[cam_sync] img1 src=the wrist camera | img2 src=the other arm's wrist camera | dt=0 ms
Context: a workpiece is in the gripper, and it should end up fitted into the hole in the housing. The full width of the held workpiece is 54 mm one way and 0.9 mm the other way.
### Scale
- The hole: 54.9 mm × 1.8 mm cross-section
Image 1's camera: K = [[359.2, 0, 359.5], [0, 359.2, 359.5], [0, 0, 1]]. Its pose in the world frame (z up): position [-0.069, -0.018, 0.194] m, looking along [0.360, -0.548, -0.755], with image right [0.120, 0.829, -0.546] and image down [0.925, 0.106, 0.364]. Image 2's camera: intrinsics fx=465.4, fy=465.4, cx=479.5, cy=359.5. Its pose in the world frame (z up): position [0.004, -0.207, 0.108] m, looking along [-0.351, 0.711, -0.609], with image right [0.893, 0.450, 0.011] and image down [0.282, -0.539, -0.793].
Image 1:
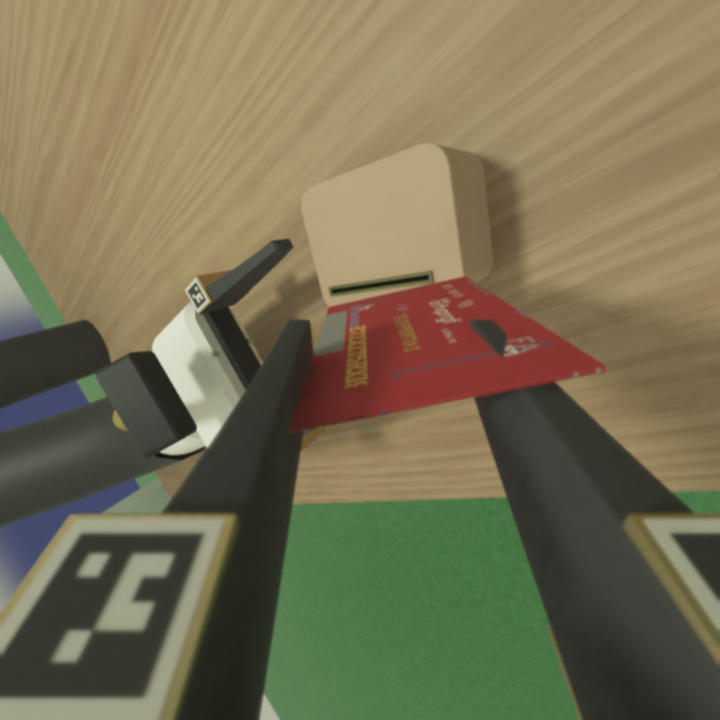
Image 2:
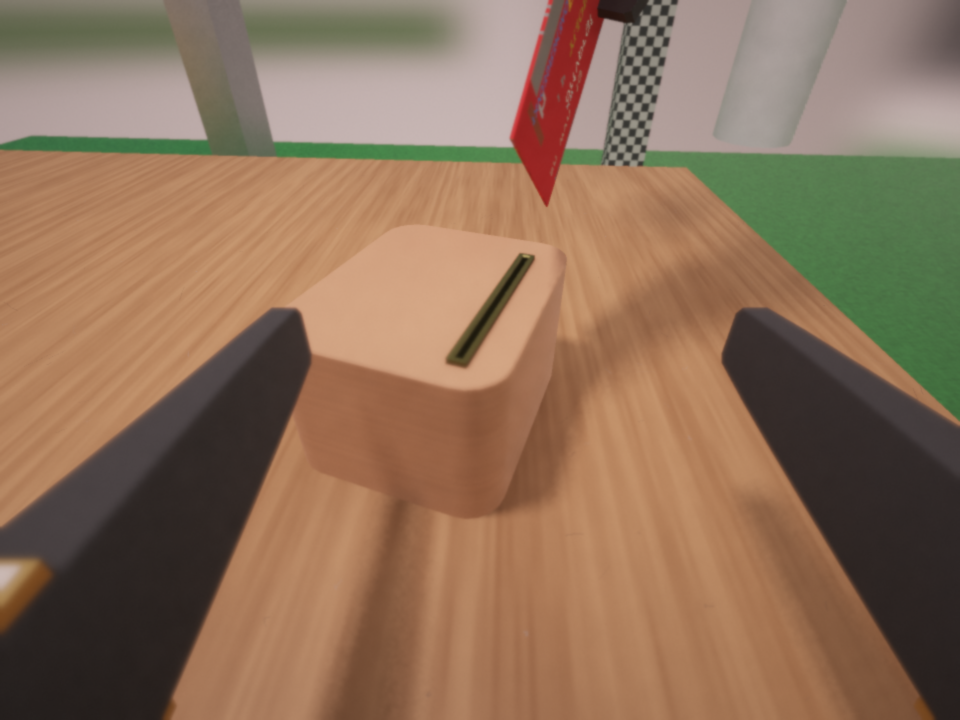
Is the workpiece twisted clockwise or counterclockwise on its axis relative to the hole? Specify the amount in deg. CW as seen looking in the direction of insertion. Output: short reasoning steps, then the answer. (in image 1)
Across its tip, its midline runs from (332, 307) to (461, 277)
Matched to the hole, that would run from (332, 308) to (461, 276)
So it's rolled about 1° clockwise
Answer: clockwise, 1°

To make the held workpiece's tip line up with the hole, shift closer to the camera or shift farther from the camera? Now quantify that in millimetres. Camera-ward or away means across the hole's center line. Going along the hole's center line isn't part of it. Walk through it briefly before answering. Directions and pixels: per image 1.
Image 1: tip at (396, 292), hole at (375, 285)
Image 2: tip at (532, 180), hole at (497, 298)
Let g be the gap along the axis, d the offset away from image 1's camera, and s the offset downward in image 1
s ≈ 6.4 mm
In image 1 it looks -6.4 mm out along the axis: 0.55 g + 0.84 d - 0.03 s = -6.4
In image 2 it looks 31.7 mm out along the axis: 0.87 g - 0.5 d - 0.04 s = 31.7
Solving: g = 23.6 mm, d = -22.8 mm
Answer: farther, 22.8 mm

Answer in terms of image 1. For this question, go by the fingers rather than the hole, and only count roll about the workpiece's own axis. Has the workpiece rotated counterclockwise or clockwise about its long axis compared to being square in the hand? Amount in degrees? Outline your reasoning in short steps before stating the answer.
Across its tip, its midline runs from (332, 307) to (461, 277)
Square in the fingers, that would run from (330, 292) to (461, 292)
So it's rolled about 13° counterclockwise
Answer: counterclockwise, 13°

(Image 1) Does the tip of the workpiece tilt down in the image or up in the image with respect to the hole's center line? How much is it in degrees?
up, 12°

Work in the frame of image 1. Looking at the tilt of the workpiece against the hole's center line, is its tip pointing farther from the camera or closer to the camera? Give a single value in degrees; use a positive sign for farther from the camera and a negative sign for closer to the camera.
31

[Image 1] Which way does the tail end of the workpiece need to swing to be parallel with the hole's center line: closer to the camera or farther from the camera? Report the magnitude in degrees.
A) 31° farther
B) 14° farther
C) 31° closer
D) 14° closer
A
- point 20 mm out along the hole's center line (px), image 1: (351, 294)
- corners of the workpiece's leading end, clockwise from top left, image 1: (332, 305), (461, 276), (461, 279), (332, 308)
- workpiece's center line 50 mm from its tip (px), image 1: (413, 333)
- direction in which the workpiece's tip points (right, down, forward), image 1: [0.00, -0.39, 0.92]
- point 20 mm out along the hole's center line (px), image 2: (500, 223)
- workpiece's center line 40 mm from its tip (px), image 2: (577, 24)
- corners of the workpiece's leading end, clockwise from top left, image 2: (510, 141), (514, 142), (547, 206), (544, 205)
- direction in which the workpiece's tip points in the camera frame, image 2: [-0.28, 0.95, 0.13]
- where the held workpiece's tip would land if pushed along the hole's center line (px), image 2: (526, 261)
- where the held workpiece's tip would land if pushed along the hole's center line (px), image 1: (421, 280)
